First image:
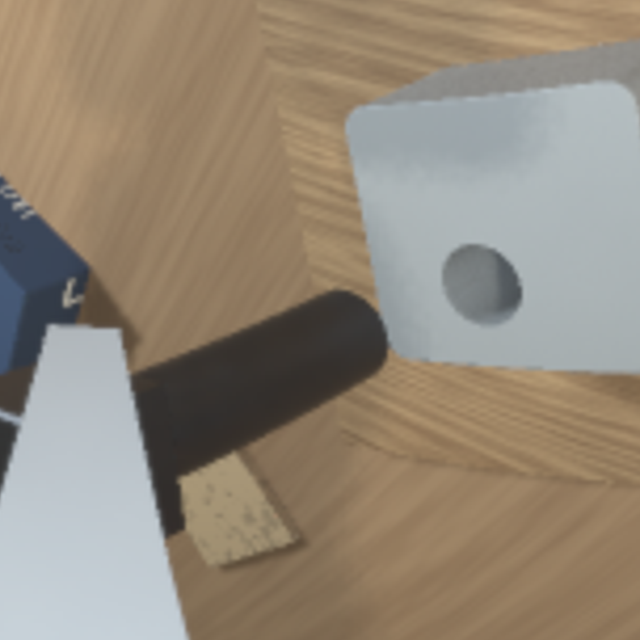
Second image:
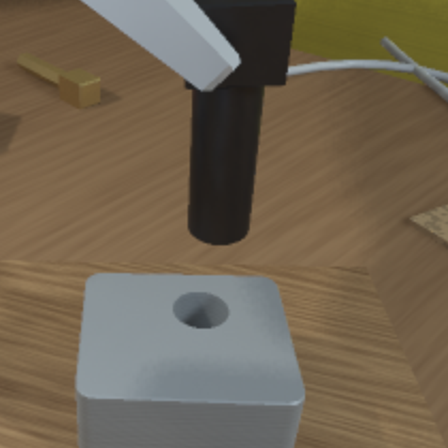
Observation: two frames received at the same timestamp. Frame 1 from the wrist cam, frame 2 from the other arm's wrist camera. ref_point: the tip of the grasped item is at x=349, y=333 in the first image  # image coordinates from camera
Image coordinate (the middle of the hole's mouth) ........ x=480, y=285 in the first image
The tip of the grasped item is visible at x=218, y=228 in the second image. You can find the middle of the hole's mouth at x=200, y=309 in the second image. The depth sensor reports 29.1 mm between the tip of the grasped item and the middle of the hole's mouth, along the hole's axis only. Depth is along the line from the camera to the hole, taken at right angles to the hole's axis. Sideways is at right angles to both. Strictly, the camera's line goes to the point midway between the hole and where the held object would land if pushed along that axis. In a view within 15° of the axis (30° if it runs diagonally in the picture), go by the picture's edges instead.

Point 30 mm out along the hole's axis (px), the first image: x=360, y=371
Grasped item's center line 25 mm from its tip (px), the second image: x=224, y=134
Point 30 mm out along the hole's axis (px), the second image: x=209, y=212
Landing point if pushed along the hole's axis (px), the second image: x=208, y=323
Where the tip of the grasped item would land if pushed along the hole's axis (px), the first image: x=467, y=255
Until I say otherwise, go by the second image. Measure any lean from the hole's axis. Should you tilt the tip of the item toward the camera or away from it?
toward
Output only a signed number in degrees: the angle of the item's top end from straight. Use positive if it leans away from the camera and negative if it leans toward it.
-5
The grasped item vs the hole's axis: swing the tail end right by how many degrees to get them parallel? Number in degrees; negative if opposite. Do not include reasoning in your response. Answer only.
1
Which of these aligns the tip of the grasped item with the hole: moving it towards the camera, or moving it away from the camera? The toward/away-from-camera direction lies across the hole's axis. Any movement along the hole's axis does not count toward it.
Away
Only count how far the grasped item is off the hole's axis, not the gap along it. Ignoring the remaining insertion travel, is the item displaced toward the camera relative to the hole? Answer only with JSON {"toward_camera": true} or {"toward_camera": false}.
{"toward_camera": true}
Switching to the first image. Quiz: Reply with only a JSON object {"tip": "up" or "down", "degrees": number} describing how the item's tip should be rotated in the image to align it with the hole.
{"tip": "up", "degrees": 3}
